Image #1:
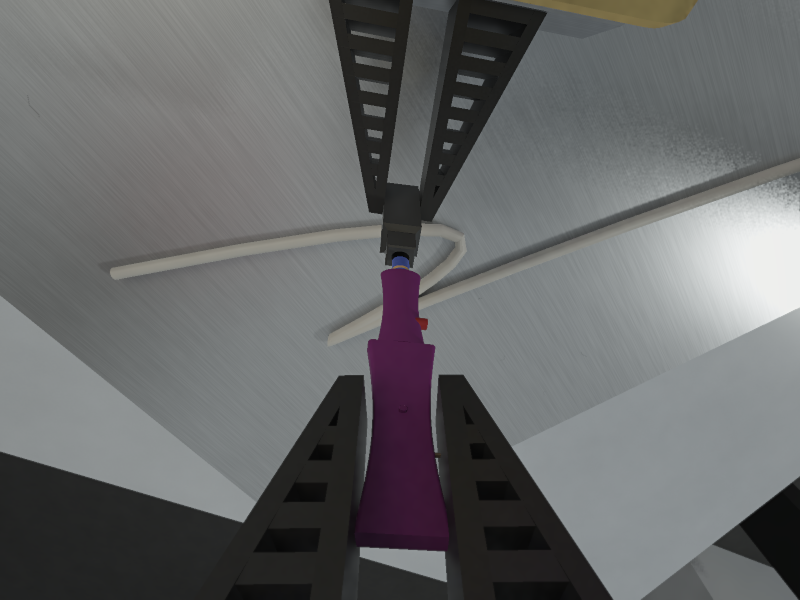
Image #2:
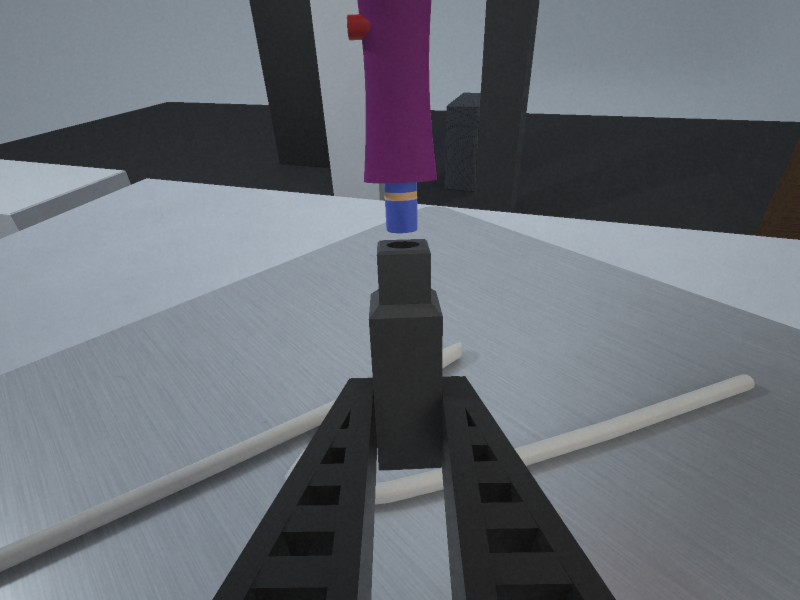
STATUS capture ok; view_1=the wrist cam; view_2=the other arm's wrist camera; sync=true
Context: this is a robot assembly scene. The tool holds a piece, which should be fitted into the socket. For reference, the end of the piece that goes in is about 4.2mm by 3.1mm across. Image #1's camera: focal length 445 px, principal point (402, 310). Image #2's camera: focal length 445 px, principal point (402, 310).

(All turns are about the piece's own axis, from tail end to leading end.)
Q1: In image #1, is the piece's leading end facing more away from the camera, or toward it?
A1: Away
